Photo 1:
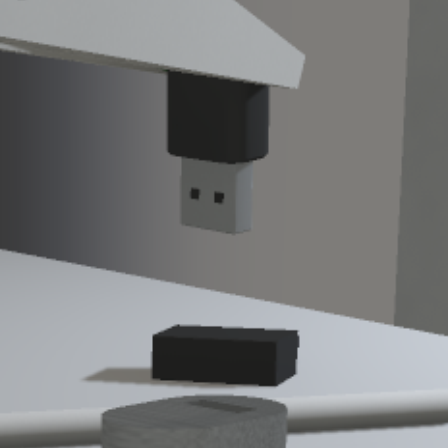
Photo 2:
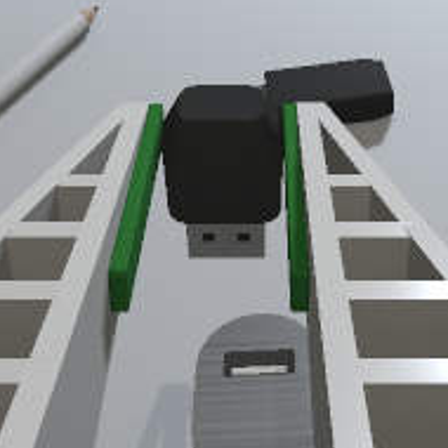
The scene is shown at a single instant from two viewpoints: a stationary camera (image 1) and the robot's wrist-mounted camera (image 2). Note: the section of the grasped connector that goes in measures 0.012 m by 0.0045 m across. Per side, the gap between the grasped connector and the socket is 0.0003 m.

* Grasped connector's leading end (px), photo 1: [215, 227]
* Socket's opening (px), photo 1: [220, 406]
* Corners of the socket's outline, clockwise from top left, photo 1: [181, 403], [202, 399], [259, 409], [238, 413]
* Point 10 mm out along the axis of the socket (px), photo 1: [221, 347]
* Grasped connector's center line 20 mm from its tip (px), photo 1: [217, 105]
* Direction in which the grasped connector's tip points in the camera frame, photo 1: [0.05, 0.92, 0.38]
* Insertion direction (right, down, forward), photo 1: [0.02, 0.97, 0.25]
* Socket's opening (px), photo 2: [259, 362]
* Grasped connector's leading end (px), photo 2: [227, 247]
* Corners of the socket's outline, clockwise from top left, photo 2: [224, 352], [294, 348], [294, 373], [223, 377]
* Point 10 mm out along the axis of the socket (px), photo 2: [253, 327]
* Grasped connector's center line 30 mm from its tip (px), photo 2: [221, 116]
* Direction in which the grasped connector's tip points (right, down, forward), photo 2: [0.00, 0.72, 0.69]
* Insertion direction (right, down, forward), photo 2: [0.09, 0.79, 0.61]
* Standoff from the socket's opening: 29.8 mm
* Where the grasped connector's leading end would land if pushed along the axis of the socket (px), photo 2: [245, 360]
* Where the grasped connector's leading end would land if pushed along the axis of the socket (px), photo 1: [211, 403]
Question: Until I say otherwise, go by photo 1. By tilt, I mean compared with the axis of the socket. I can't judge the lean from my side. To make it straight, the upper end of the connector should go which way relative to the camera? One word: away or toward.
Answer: away
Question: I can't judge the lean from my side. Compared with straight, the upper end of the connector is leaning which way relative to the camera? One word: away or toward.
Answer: toward
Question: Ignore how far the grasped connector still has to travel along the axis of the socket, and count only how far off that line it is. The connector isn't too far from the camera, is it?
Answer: Yes, it is.
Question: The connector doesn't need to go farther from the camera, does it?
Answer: No, it doesn't.
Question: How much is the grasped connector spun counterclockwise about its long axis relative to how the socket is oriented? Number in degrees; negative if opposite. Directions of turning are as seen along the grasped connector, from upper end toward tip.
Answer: 0
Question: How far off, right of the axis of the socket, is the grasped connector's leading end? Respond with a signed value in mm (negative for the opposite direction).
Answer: -1.4
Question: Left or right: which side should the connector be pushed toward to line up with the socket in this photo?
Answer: right
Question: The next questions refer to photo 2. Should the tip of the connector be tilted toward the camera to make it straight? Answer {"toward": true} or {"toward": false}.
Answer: {"toward": true}
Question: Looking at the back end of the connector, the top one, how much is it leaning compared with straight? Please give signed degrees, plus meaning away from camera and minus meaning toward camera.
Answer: -7°
